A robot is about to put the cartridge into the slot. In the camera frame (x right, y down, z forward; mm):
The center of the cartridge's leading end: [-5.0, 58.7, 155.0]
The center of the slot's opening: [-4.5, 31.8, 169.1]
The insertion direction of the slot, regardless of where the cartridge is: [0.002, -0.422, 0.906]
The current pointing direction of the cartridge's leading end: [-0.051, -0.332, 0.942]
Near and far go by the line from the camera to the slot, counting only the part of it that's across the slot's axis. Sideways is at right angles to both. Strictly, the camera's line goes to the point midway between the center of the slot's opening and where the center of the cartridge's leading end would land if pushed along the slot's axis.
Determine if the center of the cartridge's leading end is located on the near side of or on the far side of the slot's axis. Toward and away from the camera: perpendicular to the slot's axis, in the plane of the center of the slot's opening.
Far side

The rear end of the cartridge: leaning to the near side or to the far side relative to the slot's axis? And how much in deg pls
6° to the near side

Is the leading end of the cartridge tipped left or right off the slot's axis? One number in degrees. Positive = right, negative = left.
-3
